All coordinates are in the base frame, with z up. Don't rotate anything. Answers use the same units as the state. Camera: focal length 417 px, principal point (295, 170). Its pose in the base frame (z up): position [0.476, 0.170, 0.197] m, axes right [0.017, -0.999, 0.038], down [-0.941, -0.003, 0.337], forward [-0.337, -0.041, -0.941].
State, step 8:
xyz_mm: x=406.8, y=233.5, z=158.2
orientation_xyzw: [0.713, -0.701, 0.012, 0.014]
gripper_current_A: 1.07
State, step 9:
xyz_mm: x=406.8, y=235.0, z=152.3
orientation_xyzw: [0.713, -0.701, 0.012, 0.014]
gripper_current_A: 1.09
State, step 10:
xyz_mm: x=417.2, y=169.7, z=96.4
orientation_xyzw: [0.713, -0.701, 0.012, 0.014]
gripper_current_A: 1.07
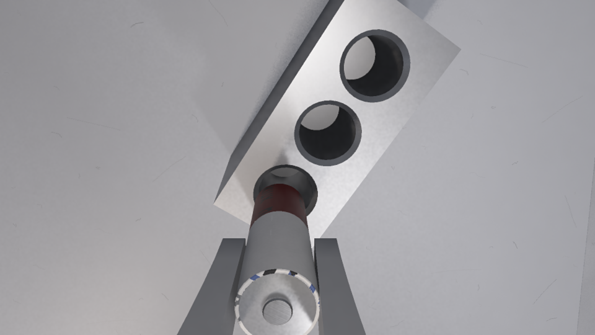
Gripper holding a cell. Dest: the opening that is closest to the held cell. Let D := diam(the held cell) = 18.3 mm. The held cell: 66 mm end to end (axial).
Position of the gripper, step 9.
x=406.8, y=235.0, z=152.3
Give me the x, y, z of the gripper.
x=417.2, y=169.7, z=96.4
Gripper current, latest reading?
1.07 A
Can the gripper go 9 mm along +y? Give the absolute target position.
x=417.2, y=178.7, z=96.4
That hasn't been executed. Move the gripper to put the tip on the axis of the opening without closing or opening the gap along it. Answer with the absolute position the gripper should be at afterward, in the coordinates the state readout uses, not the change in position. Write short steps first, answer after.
Now at x=417.2, y=169.7, z=96.4
Move by x=4.4, y=-2.2, z=0.0
x: 417.2 + 4.4 = 421.6
y: 169.7 - 2.2 = 167.5
z: 96.4 + 0.0 = 96.4
So: x=421.6, y=167.5, z=96.4
